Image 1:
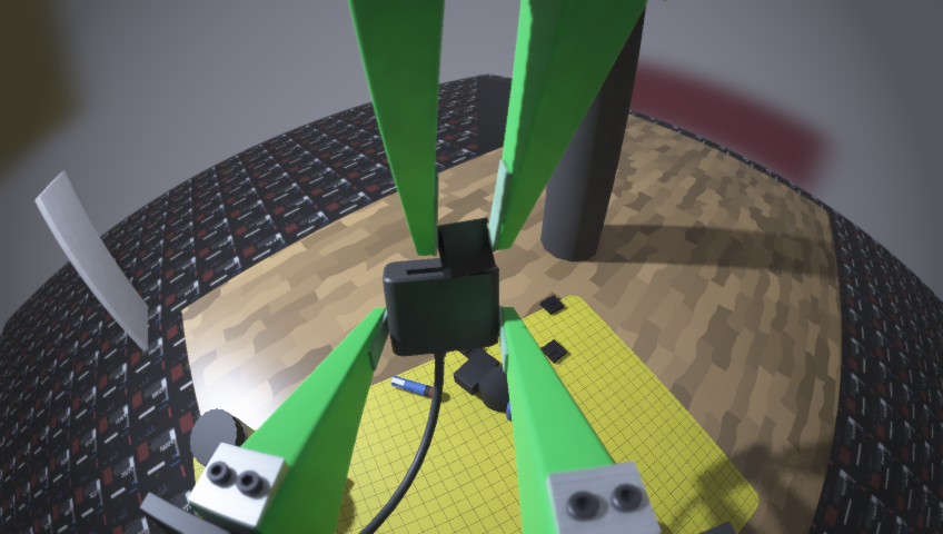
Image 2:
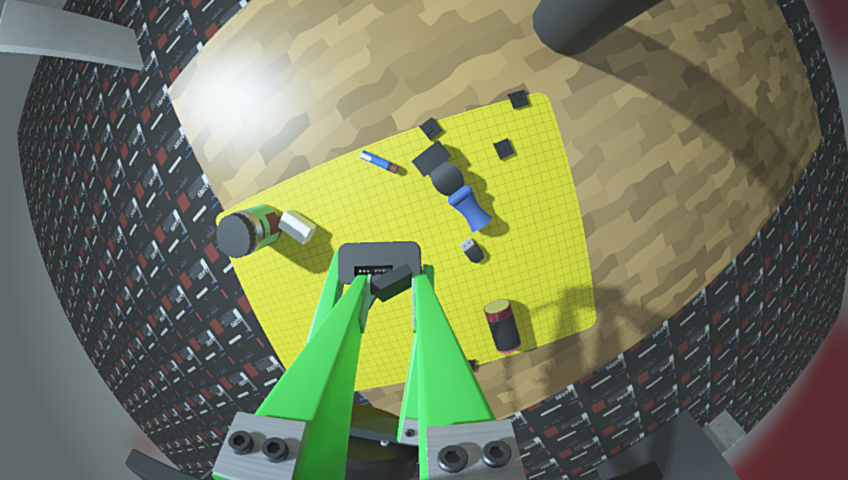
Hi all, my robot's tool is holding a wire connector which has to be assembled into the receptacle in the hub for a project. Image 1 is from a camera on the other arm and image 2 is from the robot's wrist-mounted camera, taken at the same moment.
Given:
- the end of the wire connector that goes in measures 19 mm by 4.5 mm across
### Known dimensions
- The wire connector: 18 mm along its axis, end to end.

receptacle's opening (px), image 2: (373, 270)
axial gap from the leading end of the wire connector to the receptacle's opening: 1 mm
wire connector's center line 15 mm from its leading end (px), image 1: (461, 230)
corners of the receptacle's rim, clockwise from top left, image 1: (406, 269), (459, 265), (461, 270), (406, 274)
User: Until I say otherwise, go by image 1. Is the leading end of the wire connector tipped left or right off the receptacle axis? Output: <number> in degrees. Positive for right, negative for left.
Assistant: 10
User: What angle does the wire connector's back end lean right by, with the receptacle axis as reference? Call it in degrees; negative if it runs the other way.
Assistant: -10
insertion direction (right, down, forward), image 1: [0.02, 0.94, 0.33]
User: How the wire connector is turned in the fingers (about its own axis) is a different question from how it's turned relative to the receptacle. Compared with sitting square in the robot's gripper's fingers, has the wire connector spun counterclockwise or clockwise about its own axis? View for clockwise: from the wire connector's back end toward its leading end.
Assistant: counterclockwise
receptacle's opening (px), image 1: (433, 270)
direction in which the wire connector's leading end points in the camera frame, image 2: [0.13, 0.44, 0.89]
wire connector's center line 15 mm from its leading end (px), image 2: (390, 280)
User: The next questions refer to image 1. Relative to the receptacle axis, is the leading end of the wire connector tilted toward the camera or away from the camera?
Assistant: toward
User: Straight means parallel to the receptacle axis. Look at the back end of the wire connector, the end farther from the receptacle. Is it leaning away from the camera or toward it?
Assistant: Away
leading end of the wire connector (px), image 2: (397, 290)
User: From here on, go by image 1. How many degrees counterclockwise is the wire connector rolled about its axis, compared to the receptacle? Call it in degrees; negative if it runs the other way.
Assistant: 27
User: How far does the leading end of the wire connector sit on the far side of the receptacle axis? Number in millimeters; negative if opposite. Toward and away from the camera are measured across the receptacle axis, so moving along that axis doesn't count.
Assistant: -8
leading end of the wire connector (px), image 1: (471, 273)
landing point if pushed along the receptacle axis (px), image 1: (471, 276)
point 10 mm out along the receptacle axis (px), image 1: (432, 243)
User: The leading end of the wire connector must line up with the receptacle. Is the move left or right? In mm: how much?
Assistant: left, 13 mm
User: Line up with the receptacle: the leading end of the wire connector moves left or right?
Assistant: left
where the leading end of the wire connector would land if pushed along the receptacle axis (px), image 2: (397, 290)
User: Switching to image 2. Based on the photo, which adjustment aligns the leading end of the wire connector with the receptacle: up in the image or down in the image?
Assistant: up
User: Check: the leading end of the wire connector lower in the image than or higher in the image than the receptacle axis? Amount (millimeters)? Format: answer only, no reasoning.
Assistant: lower, 10 mm
